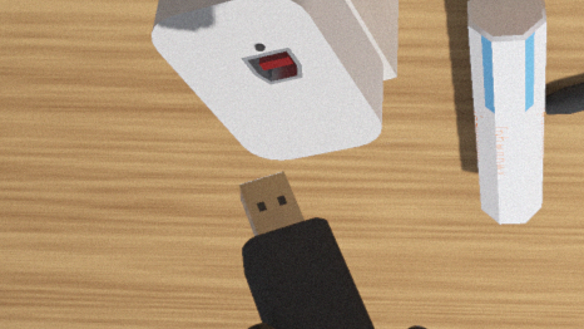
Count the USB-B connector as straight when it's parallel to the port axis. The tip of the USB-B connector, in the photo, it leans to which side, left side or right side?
left
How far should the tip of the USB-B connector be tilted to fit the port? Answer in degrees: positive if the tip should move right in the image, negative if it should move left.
+23°
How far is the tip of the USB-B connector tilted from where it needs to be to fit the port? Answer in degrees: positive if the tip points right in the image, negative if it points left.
-23°
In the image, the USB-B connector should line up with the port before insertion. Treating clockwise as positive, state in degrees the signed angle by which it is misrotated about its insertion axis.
+25°
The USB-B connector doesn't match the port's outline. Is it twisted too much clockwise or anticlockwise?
clockwise
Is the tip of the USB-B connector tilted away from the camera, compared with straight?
Yes
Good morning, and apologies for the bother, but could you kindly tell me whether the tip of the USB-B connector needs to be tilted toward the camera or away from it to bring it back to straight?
Toward
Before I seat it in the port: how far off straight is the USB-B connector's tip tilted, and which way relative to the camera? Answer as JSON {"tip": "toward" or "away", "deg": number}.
{"tip": "away", "deg": 6}
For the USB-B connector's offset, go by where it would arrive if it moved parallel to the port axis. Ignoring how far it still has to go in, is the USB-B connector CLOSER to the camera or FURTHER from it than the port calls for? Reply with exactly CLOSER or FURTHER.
CLOSER
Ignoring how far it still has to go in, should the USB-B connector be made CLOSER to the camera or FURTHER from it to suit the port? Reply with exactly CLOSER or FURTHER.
FURTHER
